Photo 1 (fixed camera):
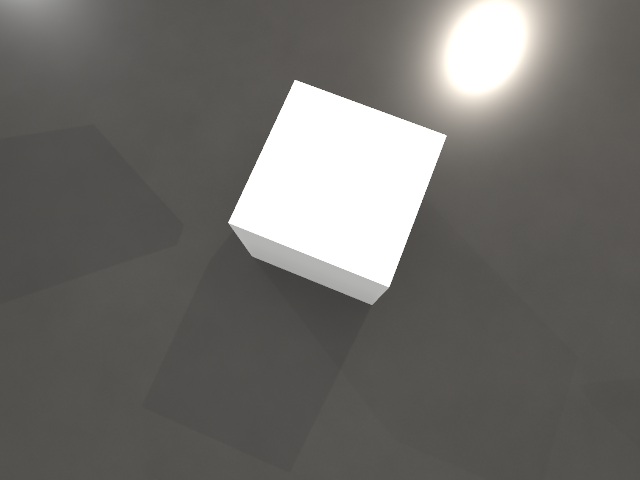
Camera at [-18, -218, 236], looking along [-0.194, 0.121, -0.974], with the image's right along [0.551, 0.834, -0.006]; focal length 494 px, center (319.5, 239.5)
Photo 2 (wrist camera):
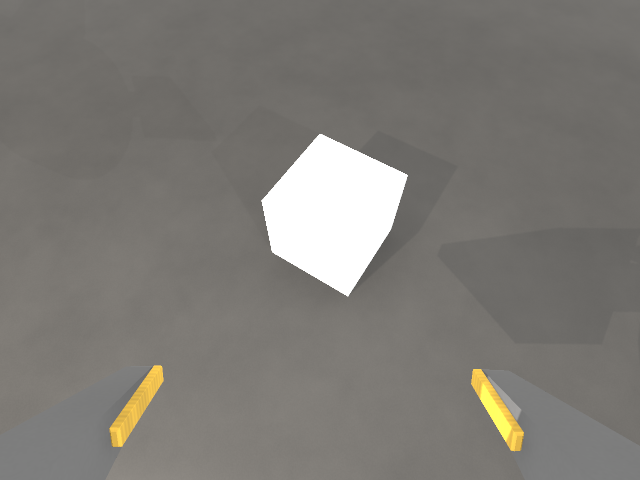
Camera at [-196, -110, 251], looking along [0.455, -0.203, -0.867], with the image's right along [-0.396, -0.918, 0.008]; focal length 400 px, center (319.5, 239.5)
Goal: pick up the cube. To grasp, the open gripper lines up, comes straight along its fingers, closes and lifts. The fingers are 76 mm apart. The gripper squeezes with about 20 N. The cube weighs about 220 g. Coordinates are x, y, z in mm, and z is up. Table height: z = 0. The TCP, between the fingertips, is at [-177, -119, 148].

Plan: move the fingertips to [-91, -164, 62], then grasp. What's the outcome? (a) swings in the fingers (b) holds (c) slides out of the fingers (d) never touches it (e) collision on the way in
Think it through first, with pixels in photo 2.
Open fingertips: [263, 224] and [399, 226]
Their height above the table: 62 mm
Way in: clear.
The fingers overlap it by 3 mm from their tips.
They meet a corner or a slope.
That's too steep for friction to hold.
Answer: c

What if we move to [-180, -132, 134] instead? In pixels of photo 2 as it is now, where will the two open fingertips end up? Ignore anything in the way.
[231, 373] and [500, 376]

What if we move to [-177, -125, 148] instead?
[190, 361] and [493, 365]

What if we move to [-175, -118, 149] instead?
[157, 363] and [465, 366]
